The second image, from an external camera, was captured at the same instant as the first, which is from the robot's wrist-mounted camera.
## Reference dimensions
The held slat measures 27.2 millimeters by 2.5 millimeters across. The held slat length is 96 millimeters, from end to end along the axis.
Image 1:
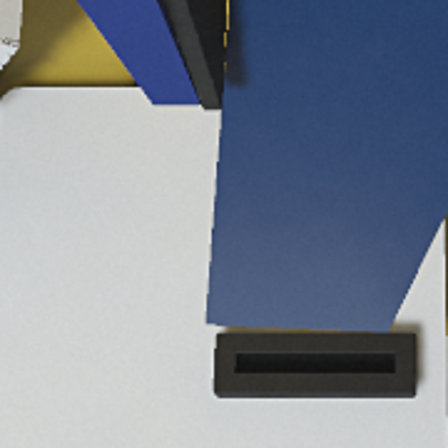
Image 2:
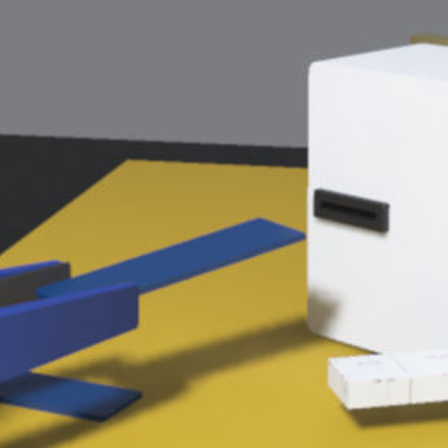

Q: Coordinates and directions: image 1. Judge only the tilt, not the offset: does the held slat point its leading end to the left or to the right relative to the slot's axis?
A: left
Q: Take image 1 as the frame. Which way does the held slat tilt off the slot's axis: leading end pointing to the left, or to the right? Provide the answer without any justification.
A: left
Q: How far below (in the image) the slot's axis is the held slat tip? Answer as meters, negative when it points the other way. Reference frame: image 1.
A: 0.0005
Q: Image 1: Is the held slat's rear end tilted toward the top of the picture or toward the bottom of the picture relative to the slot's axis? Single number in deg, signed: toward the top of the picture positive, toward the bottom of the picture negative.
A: 6
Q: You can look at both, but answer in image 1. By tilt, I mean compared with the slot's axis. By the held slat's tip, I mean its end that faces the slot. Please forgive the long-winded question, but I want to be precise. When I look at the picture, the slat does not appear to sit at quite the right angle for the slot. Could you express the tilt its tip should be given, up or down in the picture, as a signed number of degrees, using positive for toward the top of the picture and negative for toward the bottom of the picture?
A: +6°
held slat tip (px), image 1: [297, 321]
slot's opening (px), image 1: [315, 363]
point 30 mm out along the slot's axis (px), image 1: [305, 326]
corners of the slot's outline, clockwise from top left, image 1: [236, 353], [395, 353], [395, 372], [235, 372]
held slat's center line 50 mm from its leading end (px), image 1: [337, 179]
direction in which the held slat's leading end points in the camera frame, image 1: [-0.15, 0.41, 0.90]
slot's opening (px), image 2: [347, 211]
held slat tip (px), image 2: [282, 227]
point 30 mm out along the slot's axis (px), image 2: [292, 225]
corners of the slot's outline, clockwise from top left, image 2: [319, 200], [375, 213], [375, 222], [319, 209]
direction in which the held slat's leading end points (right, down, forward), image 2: [0.80, -0.26, 0.54]
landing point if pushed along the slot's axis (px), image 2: [348, 210]
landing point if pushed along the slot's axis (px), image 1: [310, 365]
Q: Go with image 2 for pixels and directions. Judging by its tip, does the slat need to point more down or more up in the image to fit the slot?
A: down
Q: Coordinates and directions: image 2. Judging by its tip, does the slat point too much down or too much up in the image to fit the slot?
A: up
